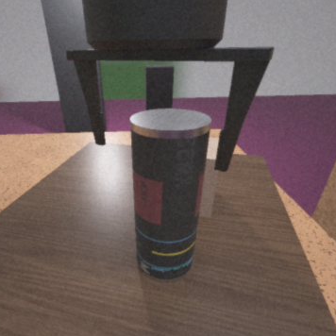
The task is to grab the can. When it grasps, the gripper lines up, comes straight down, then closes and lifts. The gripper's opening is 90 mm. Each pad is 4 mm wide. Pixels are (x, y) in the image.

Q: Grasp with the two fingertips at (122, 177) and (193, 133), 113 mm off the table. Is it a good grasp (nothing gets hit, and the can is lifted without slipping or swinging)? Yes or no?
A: Yes
